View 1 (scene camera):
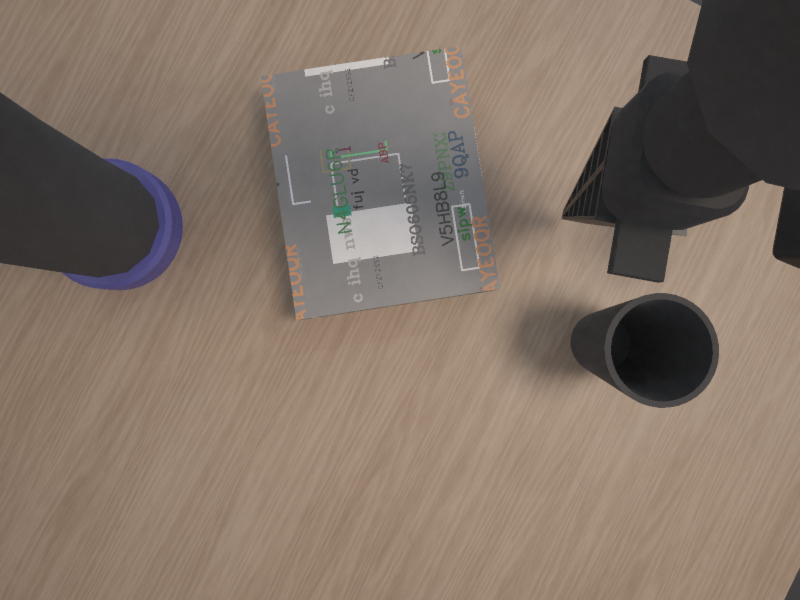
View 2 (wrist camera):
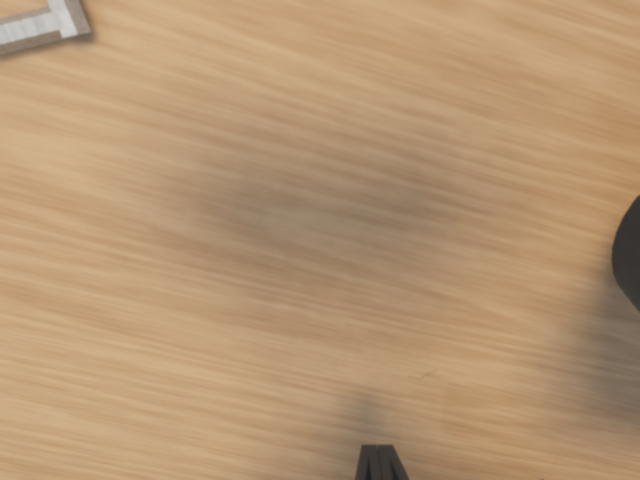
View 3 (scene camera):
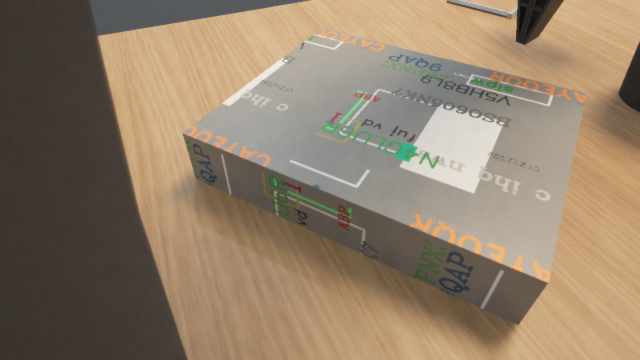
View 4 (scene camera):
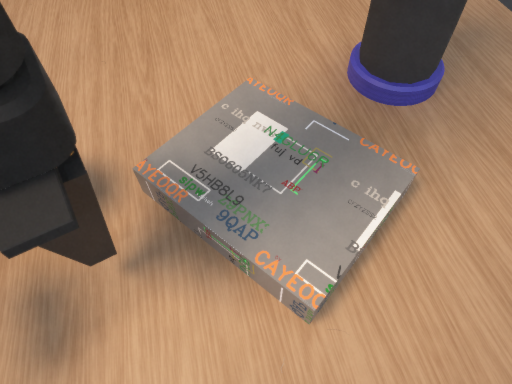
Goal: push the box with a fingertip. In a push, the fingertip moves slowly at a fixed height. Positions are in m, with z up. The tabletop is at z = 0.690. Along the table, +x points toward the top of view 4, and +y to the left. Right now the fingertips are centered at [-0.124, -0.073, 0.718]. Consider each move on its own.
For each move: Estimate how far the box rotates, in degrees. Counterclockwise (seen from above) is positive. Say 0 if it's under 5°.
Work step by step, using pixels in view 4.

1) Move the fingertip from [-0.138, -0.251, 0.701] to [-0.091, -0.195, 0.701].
Center of mass: [274, 180]
Path: [380, 284] to [290, 222]
Looking along the push, its line passes 0.020 m left of the center of mass.
Pushing on the left turns it clockwise.
Answer: -13

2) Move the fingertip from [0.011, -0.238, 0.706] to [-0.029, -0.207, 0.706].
Center of mass: [274, 180]
Path: [333, 117] to [301, 152]
Looking along the push, its line passes 0.001 m left of the center of mass.
That leaves almost no lever to turn it.
Answer: 0

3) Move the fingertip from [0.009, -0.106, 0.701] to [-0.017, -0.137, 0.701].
Center of mass: [274, 180]
Path: [182, 124] to [216, 146]
Looking along the push, its line passes 0.001 m right of the center of mass.
That leaves almost no lever to turn it.
Answer: 0

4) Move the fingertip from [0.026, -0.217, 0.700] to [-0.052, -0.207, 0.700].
Center of mass: [274, 180]
Path: [307, 110] to [302, 180]
Looking along the push, its line passes 0.021 m left of the center of mass.
Pushing on the left turns it clockwise.
Answer: -16

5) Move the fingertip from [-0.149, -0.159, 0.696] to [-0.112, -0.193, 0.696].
Center of mass: [274, 180]
Path: [237, 305] to [288, 252]
Looking along the push, its line passes 0.044 m right of the center of mass.
Pushing on the right turns it counterclockwise.
Answer: 15
